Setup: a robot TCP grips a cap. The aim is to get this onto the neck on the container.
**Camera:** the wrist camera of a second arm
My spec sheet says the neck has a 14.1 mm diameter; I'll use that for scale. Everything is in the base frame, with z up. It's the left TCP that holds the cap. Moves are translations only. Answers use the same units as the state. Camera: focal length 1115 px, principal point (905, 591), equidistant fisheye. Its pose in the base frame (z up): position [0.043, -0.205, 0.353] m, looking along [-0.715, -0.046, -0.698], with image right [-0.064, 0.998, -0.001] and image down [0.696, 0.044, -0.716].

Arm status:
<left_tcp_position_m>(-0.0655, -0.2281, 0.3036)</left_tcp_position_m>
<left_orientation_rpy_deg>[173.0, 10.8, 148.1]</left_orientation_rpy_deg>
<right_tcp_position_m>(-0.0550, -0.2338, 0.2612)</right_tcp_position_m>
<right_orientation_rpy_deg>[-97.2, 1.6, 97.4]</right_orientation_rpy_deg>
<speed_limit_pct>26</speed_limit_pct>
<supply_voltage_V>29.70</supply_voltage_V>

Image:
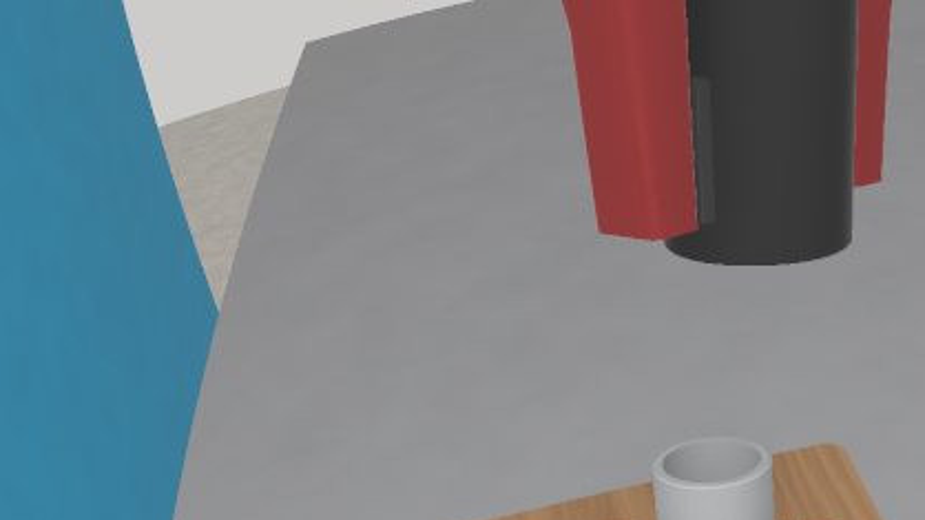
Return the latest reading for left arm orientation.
[173.0, 10.8, 148.1]
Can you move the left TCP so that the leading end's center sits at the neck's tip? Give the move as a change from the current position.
(0.0071, -0.0063, -0.0248)
